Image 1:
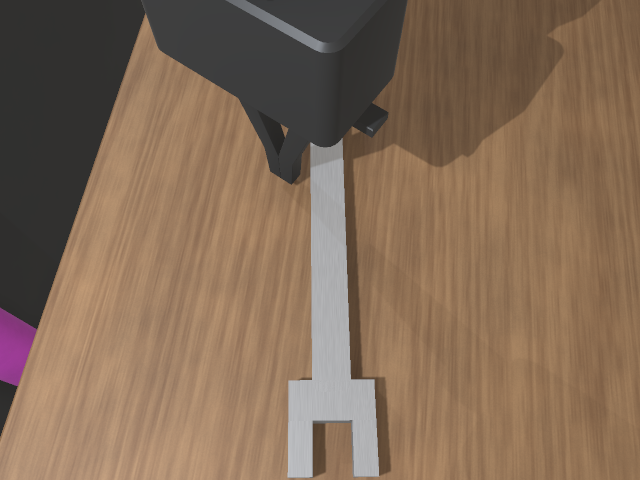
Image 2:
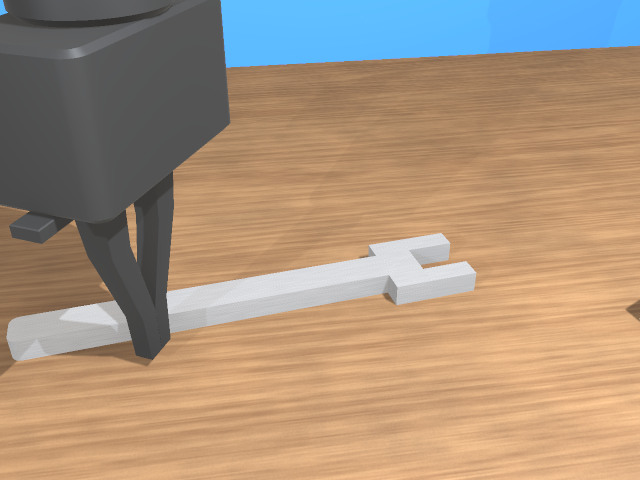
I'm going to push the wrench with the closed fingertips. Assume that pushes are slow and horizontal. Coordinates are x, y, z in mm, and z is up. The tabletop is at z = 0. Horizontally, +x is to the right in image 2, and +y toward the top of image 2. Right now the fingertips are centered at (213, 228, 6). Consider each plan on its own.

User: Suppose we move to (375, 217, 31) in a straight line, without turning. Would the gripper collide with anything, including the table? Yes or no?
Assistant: No

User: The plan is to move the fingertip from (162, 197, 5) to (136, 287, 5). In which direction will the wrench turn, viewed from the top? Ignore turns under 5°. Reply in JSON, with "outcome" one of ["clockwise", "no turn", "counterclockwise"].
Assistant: {"outcome": "clockwise"}

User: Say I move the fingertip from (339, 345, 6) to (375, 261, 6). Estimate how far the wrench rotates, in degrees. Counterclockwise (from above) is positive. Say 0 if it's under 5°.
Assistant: -26

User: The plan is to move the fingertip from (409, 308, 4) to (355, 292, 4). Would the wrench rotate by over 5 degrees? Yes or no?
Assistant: No

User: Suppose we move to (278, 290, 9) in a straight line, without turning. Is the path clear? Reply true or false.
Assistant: false
